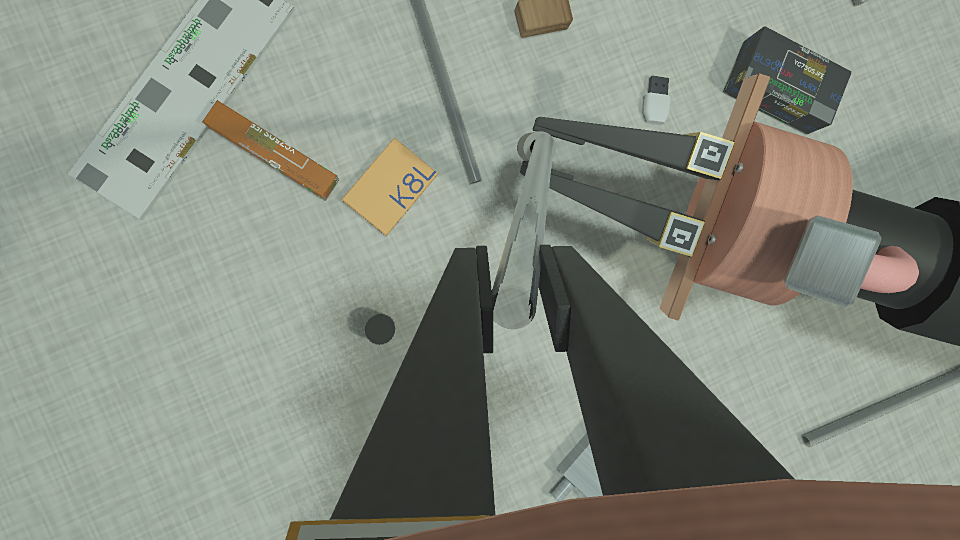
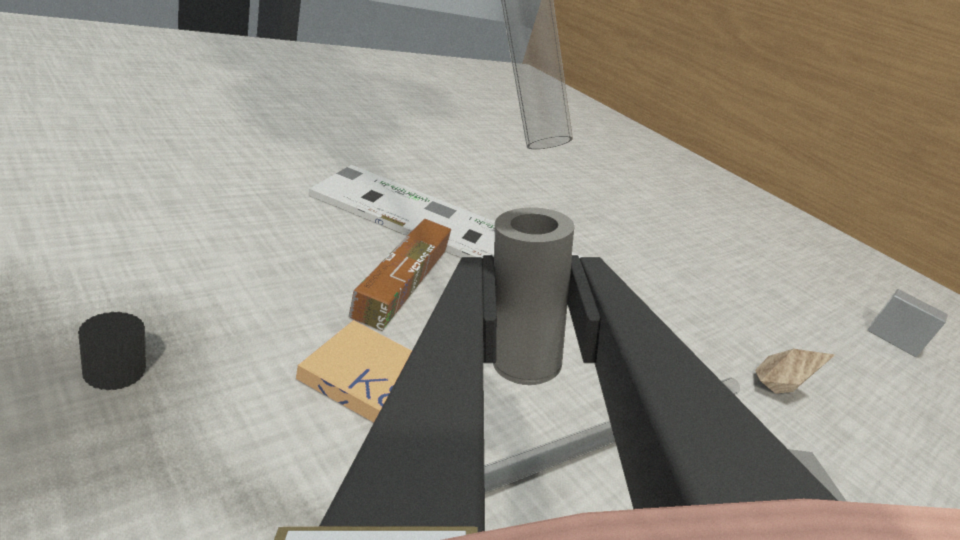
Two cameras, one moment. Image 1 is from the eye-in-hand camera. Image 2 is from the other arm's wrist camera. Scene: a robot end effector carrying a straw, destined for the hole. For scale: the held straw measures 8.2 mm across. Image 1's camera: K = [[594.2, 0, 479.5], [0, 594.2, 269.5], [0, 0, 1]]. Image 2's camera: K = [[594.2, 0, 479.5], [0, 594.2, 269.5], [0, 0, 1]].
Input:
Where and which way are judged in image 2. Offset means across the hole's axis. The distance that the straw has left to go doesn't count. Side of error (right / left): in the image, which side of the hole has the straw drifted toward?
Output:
Right
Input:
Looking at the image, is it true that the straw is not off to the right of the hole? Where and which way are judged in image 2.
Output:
No
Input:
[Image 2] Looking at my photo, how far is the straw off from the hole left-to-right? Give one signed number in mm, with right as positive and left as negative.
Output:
+1.9 mm
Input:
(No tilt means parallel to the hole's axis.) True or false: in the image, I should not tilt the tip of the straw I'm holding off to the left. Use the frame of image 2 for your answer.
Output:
False
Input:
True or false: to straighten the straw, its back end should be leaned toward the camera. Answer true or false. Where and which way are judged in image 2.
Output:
true
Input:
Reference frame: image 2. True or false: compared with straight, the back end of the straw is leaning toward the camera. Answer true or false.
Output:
false
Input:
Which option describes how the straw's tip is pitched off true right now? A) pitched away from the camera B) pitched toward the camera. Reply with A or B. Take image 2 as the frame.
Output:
B
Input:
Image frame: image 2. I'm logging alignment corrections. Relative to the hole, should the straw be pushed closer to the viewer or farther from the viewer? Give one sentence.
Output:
It should be pushed closer to the viewer.
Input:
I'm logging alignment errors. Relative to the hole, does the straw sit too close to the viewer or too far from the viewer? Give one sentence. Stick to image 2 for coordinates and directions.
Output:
It sits too far from the viewer.
